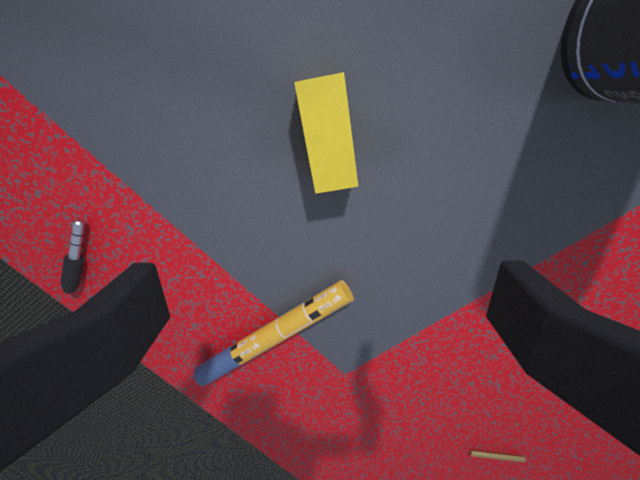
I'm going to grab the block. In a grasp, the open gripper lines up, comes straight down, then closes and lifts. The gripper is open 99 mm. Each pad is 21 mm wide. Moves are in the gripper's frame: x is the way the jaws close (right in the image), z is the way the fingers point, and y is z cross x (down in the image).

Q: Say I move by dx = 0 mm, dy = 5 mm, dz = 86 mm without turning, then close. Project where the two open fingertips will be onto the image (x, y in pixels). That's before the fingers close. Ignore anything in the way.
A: [236, 208] and [415, 206]

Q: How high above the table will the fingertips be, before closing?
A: 19 mm

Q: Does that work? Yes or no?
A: No
